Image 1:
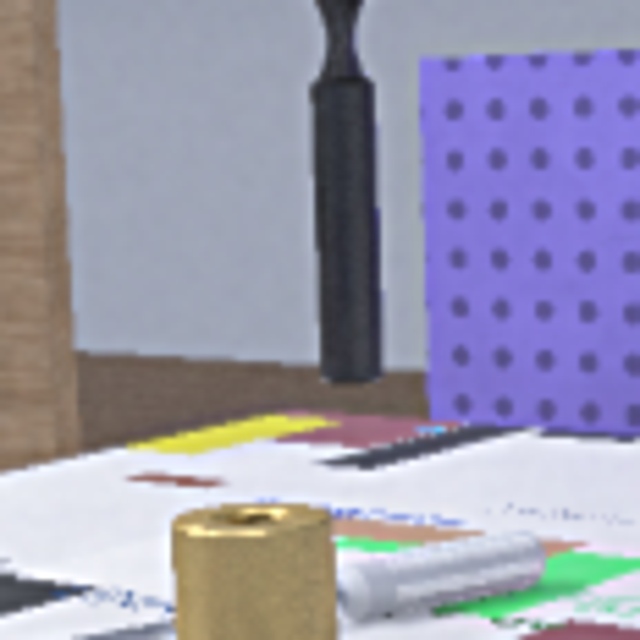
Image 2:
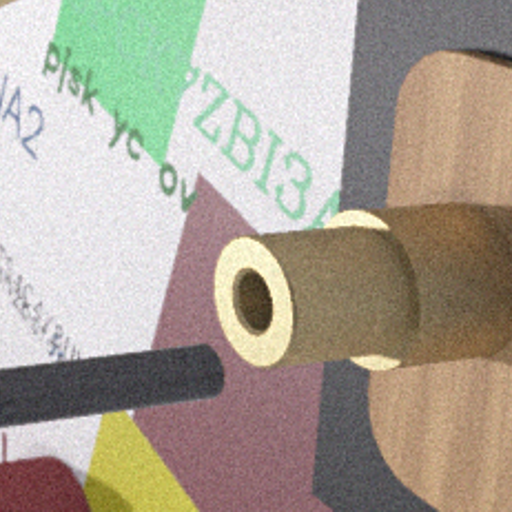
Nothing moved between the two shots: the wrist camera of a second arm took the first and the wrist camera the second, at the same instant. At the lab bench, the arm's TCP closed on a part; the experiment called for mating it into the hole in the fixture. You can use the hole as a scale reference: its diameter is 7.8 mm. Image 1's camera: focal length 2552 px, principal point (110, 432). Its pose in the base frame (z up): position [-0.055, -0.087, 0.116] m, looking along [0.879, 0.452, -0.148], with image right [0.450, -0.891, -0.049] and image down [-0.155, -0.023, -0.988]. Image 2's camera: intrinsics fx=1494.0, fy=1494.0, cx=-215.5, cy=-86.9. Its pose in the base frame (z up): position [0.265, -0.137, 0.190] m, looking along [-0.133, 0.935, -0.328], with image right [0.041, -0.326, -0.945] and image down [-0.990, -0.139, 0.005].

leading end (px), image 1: (352, 381)
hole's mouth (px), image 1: (251, 516)
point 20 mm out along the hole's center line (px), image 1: (243, 331)
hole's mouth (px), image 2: (252, 301)
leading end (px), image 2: (212, 370)
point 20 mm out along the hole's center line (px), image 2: (122, 315)
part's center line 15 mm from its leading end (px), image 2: (105, 384)
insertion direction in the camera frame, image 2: [0.94, 0.00, 0.33]
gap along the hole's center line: 15.1 mm
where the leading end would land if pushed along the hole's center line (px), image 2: (313, 357)
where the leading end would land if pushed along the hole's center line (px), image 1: (358, 524)
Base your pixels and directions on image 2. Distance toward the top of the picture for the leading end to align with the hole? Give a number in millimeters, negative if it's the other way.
7.8
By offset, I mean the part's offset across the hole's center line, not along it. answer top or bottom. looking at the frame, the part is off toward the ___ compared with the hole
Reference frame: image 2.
bottom
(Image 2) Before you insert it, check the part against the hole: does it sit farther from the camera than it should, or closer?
Closer
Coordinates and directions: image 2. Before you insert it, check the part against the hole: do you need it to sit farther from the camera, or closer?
Farther
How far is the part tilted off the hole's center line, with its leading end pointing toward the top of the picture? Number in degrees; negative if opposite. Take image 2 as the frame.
0
